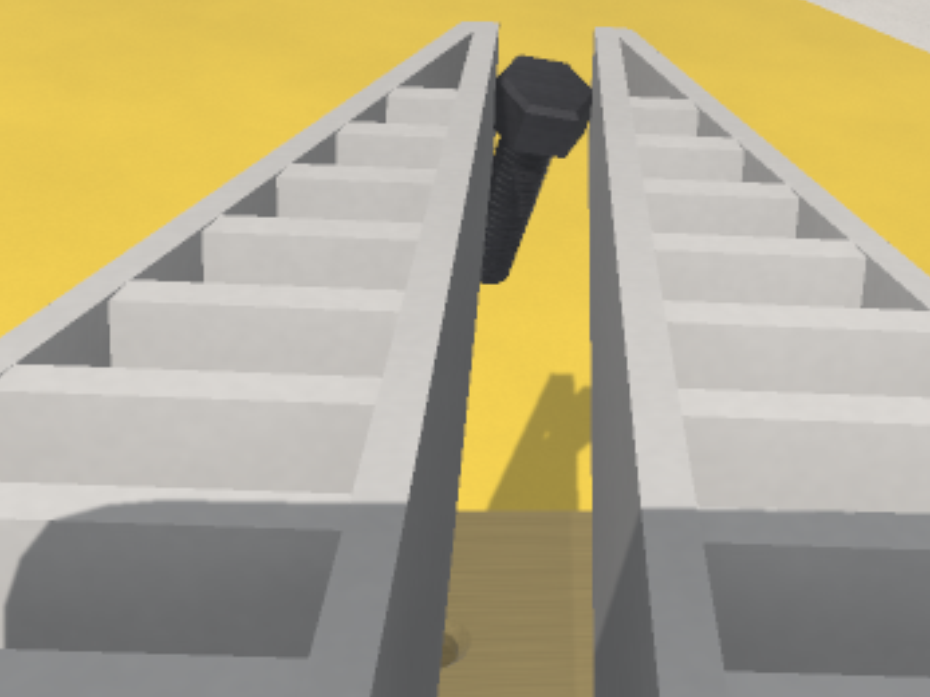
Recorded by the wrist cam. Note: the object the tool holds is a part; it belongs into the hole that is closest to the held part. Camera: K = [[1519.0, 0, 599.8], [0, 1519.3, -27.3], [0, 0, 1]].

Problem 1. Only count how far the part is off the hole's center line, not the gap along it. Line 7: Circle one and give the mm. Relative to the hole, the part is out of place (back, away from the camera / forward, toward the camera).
Back, away from the camera, 1.0 mm
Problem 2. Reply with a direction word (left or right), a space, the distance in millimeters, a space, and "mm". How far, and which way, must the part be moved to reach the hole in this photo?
left 1.3 mm
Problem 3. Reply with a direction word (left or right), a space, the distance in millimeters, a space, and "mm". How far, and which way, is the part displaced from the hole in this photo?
right 1.3 mm
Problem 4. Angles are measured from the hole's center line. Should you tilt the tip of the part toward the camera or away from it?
toward
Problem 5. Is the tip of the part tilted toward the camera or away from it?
away
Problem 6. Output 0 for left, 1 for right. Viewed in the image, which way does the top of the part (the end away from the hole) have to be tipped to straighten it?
0
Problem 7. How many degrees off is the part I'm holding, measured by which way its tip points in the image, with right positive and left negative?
-11°
